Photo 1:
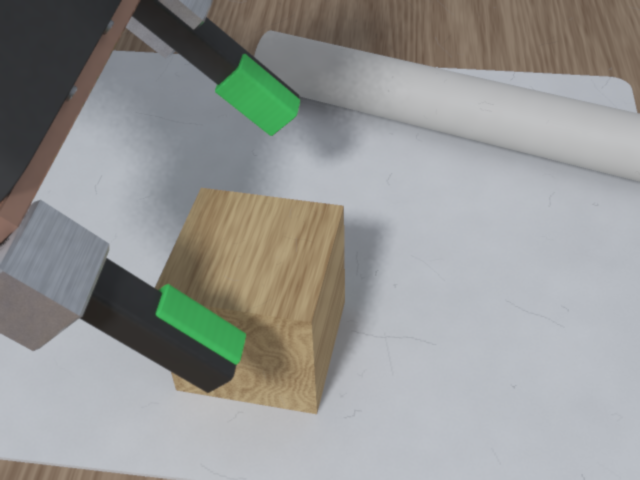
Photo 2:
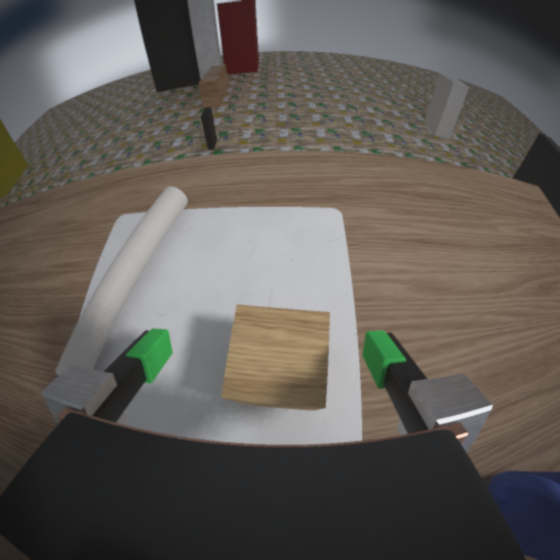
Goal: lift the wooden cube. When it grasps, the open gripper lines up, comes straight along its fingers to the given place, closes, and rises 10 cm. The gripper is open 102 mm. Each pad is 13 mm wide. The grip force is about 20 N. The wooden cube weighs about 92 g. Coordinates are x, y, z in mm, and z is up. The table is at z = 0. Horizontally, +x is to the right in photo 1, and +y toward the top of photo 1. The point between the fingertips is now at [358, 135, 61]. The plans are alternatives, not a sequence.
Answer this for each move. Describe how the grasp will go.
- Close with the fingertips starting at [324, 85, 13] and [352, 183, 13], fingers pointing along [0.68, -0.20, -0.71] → It's held firmly, and lifts cleanly.
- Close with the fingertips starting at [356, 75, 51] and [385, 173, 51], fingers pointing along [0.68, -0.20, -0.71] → It's held firmly, and lifts cleanly.
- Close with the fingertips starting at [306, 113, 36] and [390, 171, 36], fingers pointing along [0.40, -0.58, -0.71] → It slips out as the fingers close.
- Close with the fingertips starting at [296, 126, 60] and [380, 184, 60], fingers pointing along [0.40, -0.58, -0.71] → The fingers miss it, and close on air.
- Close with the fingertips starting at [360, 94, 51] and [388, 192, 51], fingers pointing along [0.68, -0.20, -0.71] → It's held firmly, and lifts cleanly.
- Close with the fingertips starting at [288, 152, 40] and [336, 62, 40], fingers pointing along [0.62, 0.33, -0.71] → The fingers miss it, and close on air.
